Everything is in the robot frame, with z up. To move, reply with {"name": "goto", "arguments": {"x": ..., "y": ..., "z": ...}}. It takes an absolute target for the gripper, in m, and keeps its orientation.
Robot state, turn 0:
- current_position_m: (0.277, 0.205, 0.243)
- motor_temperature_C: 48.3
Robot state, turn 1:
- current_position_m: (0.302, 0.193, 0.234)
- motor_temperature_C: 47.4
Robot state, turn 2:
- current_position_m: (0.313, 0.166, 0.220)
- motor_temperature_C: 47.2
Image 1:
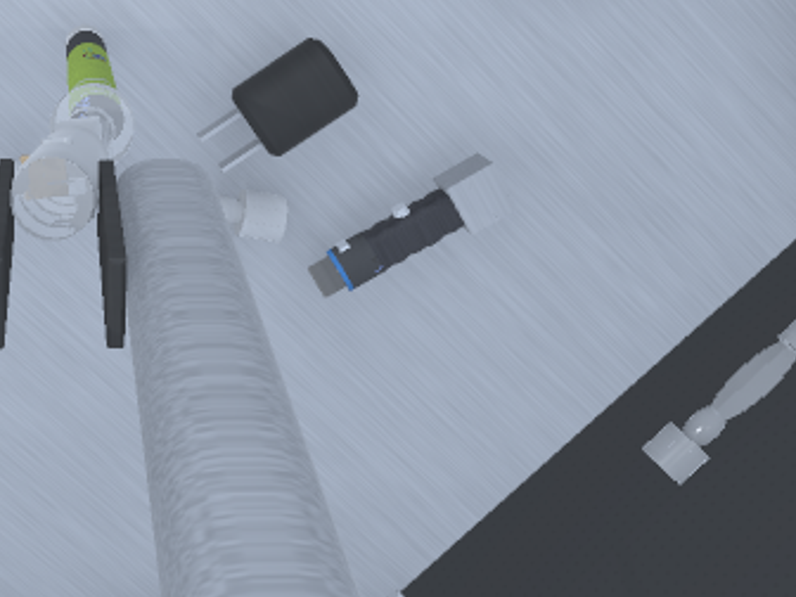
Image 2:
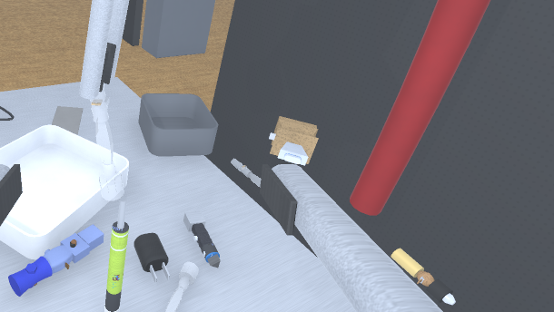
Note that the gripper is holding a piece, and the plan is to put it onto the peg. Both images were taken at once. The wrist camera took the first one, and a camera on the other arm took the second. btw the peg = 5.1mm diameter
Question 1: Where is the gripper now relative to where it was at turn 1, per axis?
(0.011, -0.027, -0.014)
